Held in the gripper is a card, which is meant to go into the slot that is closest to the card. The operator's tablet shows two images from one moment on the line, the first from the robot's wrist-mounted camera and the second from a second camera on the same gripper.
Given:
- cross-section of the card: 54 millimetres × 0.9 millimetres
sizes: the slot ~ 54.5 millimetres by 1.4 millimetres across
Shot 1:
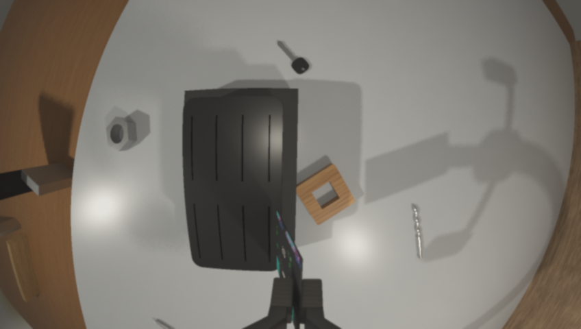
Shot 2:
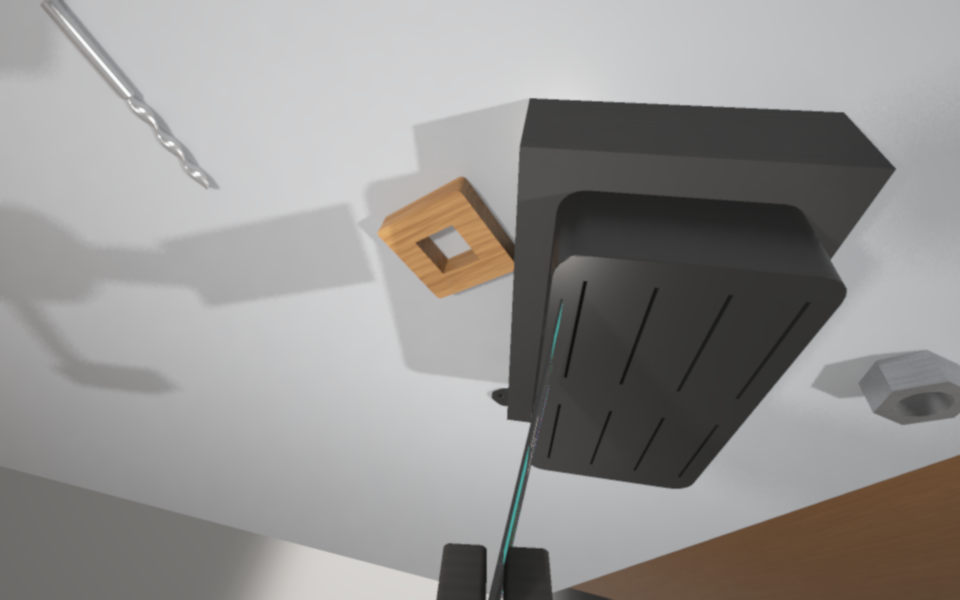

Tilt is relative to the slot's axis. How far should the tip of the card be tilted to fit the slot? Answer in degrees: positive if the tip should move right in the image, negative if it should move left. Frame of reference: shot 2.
-8°
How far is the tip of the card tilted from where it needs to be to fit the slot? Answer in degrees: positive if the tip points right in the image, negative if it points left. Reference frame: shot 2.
+8°
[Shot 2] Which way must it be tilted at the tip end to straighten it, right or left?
left
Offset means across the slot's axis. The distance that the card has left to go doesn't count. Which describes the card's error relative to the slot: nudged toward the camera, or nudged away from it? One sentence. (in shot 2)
It's nudged toward the camera.
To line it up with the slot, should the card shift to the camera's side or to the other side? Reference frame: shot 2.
the other side
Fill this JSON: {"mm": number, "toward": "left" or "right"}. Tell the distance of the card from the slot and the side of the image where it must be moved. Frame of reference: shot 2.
{"mm": 6.9, "toward": "right"}
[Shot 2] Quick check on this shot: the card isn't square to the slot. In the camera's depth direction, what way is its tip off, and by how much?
Toward the camera, 2°
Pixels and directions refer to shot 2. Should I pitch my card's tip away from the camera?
Yes.
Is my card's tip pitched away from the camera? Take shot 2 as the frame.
No.
